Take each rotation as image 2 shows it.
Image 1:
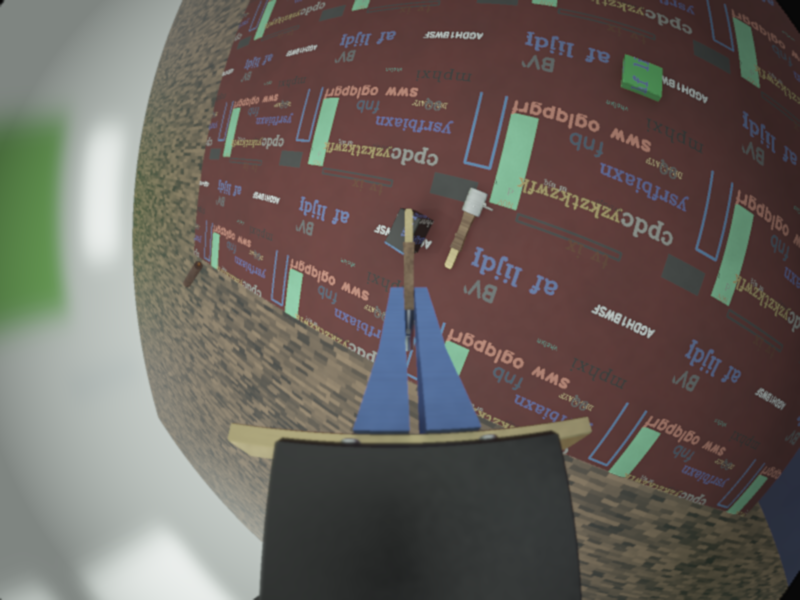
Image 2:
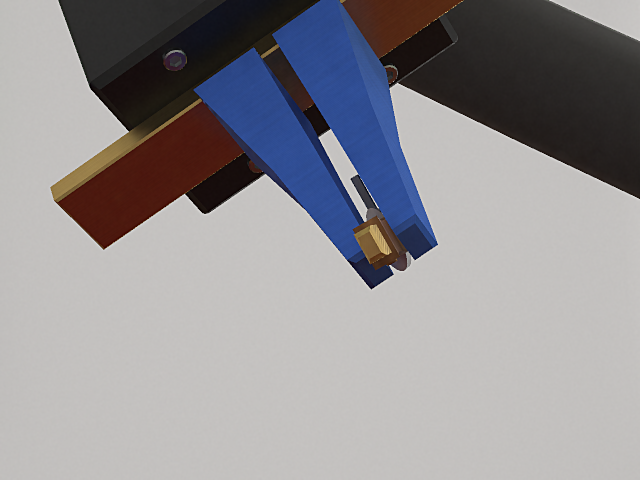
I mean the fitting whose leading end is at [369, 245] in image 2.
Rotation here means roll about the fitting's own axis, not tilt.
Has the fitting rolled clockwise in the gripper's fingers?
Yes
